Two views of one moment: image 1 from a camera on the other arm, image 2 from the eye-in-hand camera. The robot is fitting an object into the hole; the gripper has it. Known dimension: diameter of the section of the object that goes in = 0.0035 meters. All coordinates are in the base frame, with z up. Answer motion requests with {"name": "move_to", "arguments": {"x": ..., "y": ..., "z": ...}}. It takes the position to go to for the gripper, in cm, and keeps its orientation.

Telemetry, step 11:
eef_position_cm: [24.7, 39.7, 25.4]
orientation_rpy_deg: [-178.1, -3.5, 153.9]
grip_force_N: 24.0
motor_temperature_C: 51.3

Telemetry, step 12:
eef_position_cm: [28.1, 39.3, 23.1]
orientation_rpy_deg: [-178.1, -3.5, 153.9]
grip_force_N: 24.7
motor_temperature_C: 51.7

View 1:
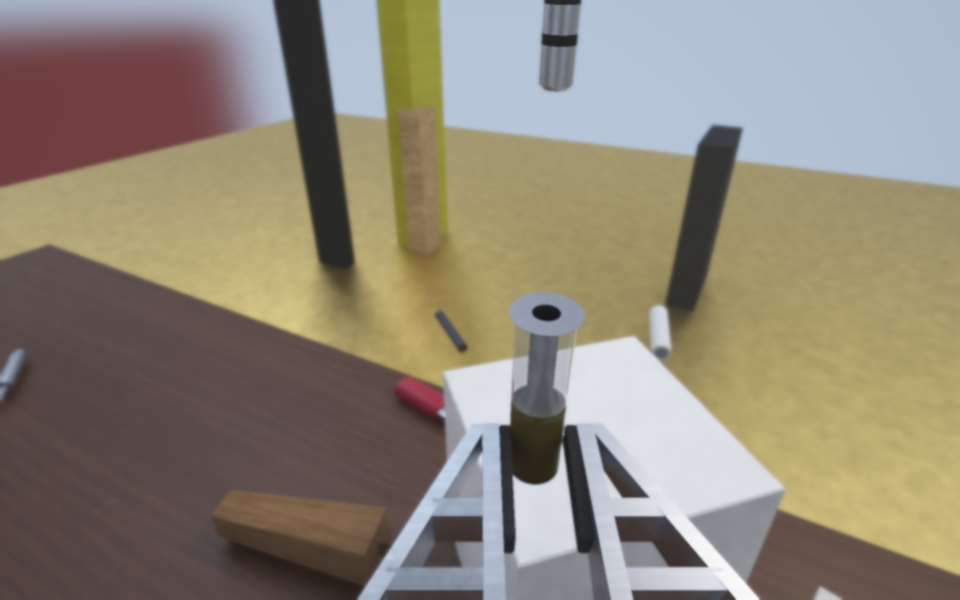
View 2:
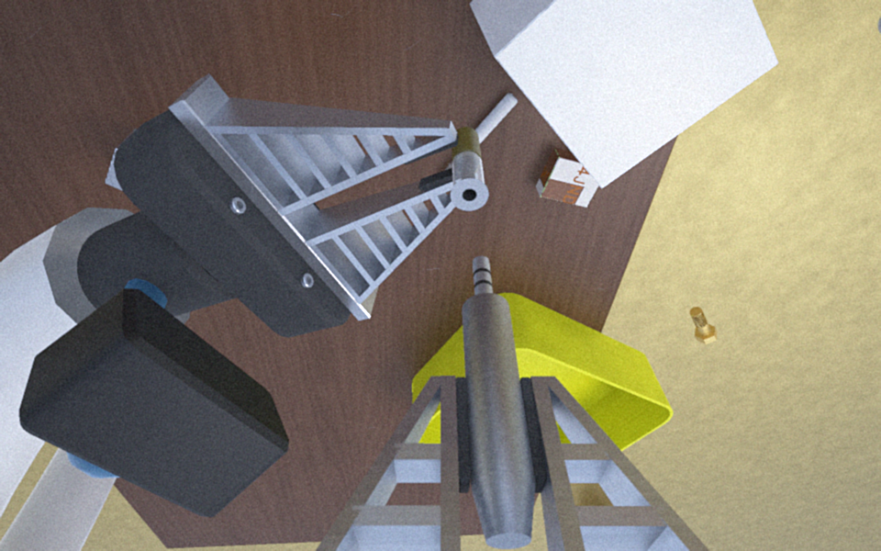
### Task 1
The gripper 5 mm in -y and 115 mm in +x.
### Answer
{"name": "move_to", "arguments": {"x": 39.6, "y": 38.8, "z": 23.1}}
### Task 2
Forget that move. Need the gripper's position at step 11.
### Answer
[24.7, 39.7, 25.4]
